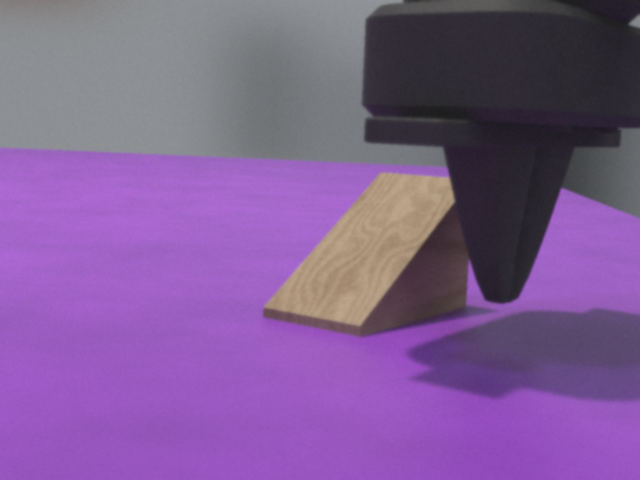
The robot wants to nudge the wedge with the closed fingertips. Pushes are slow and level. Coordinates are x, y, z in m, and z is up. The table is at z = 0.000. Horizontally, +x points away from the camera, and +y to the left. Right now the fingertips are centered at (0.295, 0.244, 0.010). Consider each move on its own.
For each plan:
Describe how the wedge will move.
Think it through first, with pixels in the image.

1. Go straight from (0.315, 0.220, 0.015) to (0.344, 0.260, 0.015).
Center of mass: (387, 263)
Path: (569, 272) to (423, 252)
Looking along the push, its line passes 0.022 m right of the center of mass.
Pushing on the right turns it counterclockwise.
Answer: It slides, and turns counterclockwise by about 30° (seen from above).

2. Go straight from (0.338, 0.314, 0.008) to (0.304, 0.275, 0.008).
Center of mass: (387, 263)
Path: (257, 270) to (387, 294)
Looking along the push, its line passes 0.018 m right of the center of mass.
Pushing on the right turns it counterclockwise.
Answer: It slides, and turns counterclockwise by about 35° (seen from above).

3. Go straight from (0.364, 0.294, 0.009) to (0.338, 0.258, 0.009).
Center of mass: (387, 263)
Path: (321, 259) to (431, 275)
Looking along the push, its line passes 0.017 m left of the center of mass.
Pushing on the left turns it clockwise.
Answer: It slides, and turns clockwise by about 30° (seen from above).
